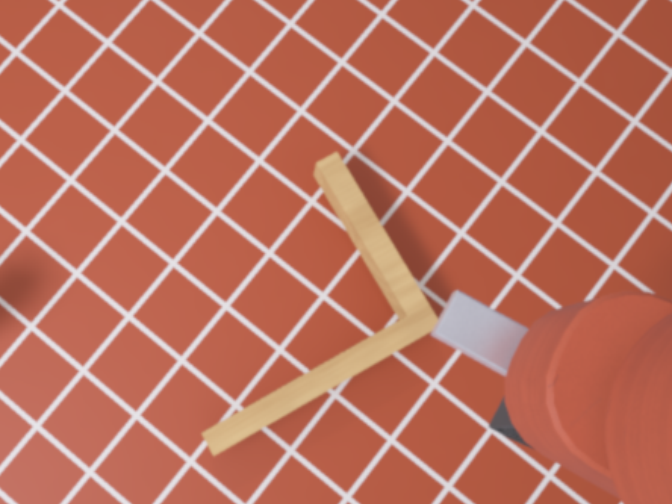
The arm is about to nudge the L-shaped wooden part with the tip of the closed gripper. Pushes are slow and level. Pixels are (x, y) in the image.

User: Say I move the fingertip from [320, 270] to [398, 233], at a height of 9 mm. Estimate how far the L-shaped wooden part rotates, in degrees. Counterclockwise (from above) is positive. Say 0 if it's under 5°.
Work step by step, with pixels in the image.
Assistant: In the image, it goes mostly right.
The center of mass is at [340, 319].
The push's line passes above the center of mass.
Pushing right, above the center of mass, turns it clockwise.
Answer: -12
